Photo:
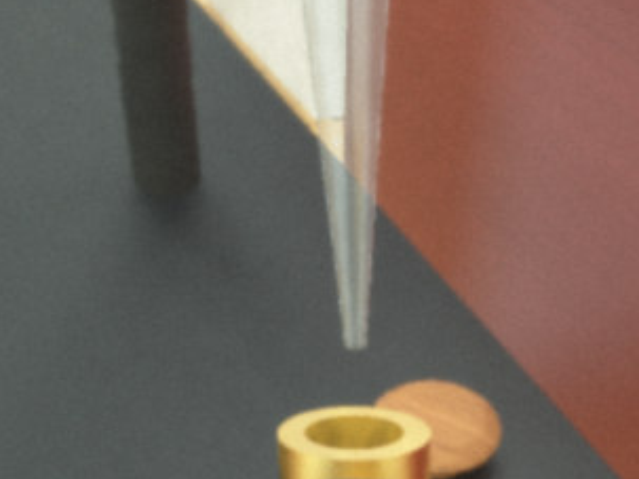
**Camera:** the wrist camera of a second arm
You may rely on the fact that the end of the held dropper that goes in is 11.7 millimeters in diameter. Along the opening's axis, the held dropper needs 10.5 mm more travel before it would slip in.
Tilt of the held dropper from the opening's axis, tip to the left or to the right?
Right
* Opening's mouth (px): (354, 431)
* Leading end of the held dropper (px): (355, 346)
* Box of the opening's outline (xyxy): [304, 415, 404, 449]
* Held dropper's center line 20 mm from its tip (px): (350, 166)
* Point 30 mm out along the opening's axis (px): (354, 171)
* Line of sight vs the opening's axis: 70°
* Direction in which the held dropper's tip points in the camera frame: [0.03, 0.93, 0.37]
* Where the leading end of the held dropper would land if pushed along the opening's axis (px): (355, 431)
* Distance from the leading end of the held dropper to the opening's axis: 0.1 mm
